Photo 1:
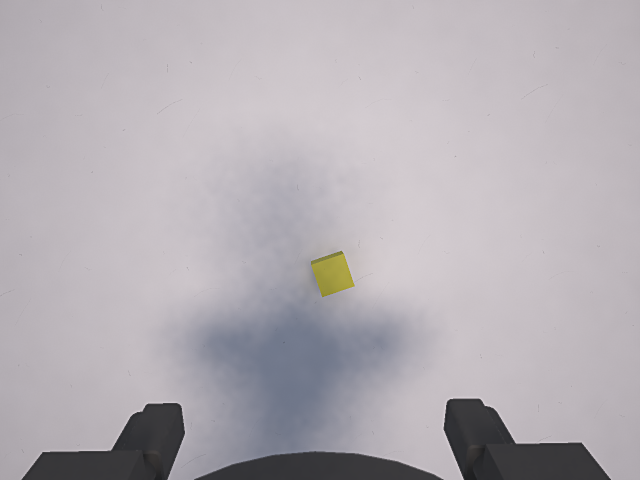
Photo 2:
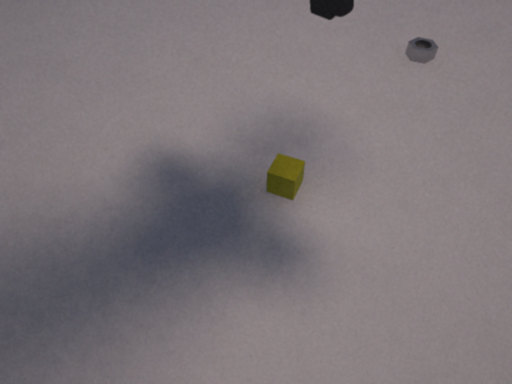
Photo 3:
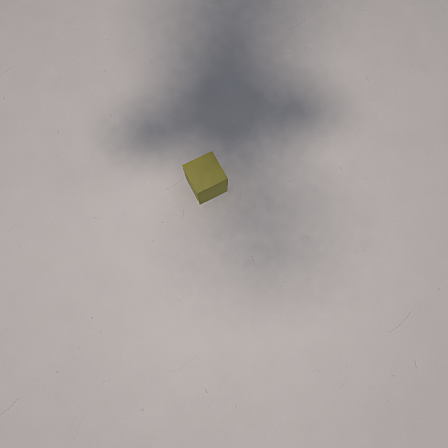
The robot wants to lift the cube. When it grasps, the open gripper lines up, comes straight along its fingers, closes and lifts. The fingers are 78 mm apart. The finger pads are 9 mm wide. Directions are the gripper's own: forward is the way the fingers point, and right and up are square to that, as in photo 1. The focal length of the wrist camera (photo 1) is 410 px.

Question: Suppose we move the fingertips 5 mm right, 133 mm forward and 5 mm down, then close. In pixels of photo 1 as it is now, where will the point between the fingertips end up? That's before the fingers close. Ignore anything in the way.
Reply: [321, 265]

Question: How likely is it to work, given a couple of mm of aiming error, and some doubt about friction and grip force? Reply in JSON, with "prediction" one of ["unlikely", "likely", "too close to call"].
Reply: {"prediction": "too close to call"}
